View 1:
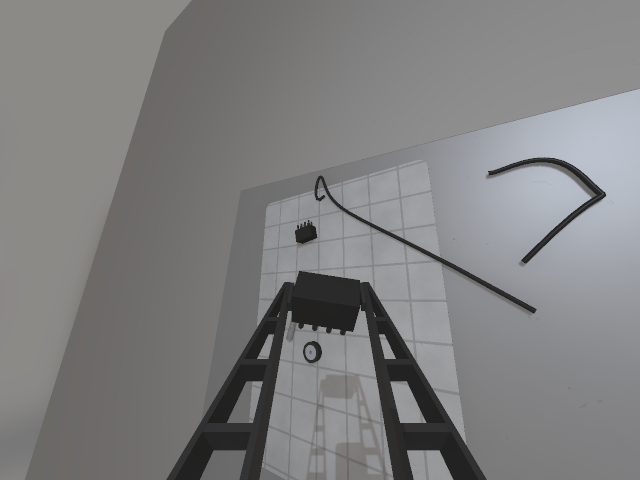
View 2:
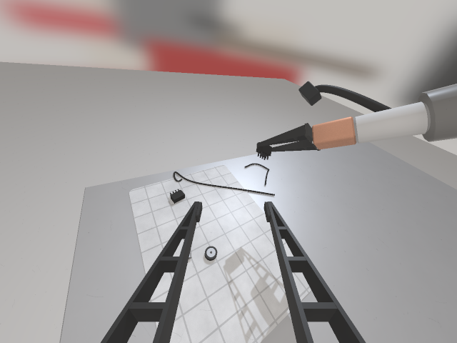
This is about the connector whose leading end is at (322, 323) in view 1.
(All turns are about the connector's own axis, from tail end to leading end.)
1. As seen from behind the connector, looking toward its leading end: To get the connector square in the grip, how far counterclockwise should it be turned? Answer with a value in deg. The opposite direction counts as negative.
7
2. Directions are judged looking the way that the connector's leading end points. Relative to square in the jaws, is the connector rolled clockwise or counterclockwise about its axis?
clockwise
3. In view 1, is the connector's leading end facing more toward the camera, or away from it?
away
